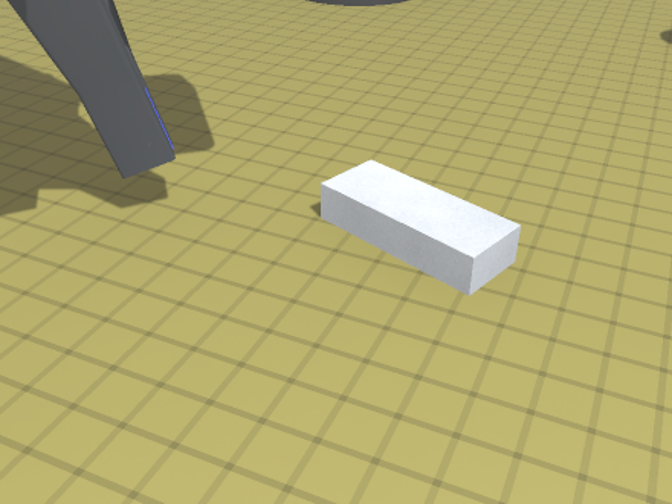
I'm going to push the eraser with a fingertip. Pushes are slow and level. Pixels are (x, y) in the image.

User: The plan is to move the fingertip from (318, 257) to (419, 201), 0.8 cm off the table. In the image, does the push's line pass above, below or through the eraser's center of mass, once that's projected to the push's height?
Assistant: Above it

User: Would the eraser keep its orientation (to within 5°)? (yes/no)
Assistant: no
